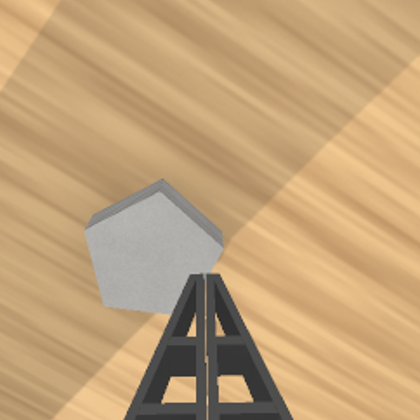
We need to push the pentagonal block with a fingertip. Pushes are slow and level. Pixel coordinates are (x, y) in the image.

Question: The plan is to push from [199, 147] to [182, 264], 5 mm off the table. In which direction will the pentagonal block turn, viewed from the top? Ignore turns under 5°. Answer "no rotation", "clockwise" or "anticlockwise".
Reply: clockwise
